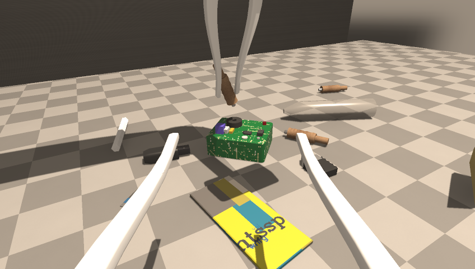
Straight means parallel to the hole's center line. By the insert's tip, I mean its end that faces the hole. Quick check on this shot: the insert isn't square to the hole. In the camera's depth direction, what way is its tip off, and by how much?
Away from the camera, 12.1°
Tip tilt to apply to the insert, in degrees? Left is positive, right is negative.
+18.4°
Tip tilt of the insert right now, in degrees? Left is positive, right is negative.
-18.4°
